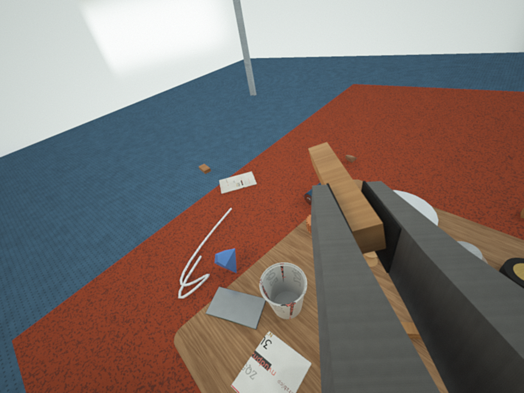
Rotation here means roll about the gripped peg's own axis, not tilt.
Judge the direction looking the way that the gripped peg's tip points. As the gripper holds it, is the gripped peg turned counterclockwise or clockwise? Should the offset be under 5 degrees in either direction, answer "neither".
counterclockwise
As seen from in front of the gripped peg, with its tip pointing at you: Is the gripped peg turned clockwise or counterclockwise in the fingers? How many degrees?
16 degrees clockwise
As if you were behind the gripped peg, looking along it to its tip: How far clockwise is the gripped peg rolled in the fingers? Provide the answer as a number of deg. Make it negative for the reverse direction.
-16
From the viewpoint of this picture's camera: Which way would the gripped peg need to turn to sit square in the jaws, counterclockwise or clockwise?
clockwise
